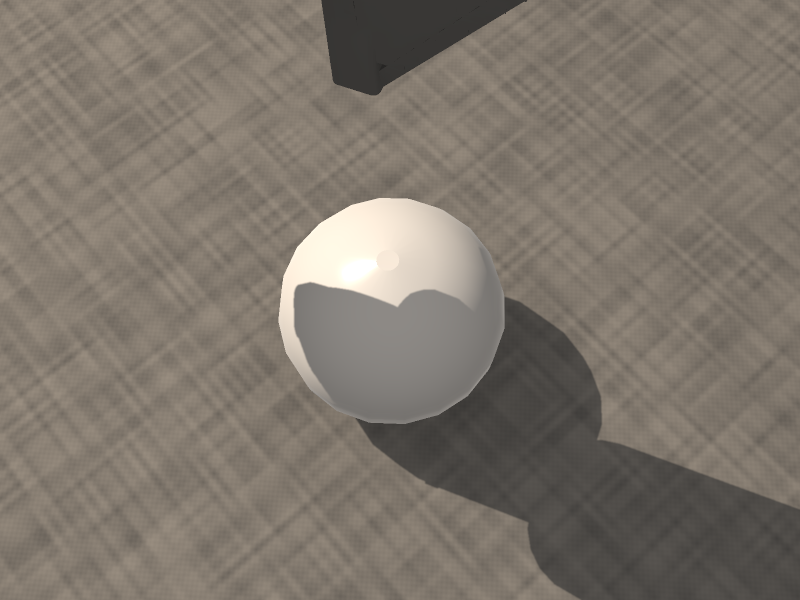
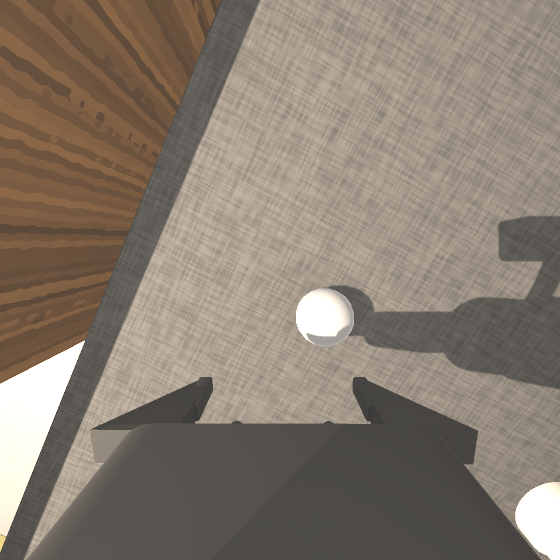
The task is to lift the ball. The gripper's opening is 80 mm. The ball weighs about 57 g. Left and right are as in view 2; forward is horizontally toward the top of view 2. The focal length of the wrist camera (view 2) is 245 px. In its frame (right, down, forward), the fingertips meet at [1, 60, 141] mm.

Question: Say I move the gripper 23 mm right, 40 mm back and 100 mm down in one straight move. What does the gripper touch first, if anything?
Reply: Nothing

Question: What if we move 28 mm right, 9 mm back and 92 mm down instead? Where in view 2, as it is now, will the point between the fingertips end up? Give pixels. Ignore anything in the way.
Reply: [311, 336]

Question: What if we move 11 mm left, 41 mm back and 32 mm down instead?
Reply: [267, 410]

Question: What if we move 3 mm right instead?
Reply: [288, 384]

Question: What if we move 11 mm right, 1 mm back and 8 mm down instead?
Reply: [300, 377]

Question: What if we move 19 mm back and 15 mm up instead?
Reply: [282, 432]

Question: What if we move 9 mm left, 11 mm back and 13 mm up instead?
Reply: [266, 418]

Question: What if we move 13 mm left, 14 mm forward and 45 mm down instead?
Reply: [265, 332]

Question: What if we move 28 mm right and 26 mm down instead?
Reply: [323, 362]
